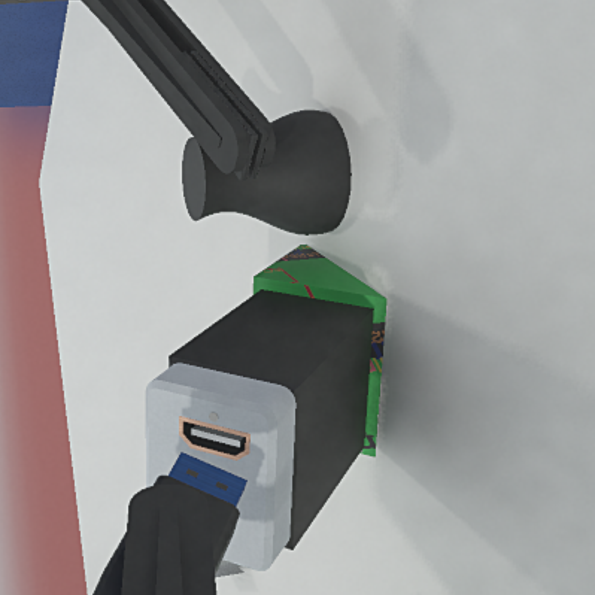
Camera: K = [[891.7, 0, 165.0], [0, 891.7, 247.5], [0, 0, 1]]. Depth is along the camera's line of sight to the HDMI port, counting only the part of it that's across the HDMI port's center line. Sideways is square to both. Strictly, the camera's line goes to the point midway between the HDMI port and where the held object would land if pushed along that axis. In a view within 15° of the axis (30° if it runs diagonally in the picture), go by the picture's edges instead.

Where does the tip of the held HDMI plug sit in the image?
(212, 472)
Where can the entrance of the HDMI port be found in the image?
(213, 439)
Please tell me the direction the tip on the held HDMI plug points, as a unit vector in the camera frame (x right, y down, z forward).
[0.38, -0.46, 0.80]
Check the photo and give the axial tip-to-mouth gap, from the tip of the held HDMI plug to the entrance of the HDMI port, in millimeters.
9 mm
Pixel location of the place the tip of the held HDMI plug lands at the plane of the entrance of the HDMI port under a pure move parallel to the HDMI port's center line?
(232, 451)
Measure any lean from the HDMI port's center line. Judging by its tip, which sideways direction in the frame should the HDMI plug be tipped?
Right
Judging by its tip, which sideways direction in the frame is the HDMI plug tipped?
Left
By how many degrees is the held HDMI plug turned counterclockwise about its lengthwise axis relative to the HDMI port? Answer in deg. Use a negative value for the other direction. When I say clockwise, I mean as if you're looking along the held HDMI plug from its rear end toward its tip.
-16
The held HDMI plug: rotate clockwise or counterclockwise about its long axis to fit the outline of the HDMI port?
Counterclockwise
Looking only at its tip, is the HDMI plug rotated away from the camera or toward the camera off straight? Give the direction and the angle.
Toward the camera, 7°
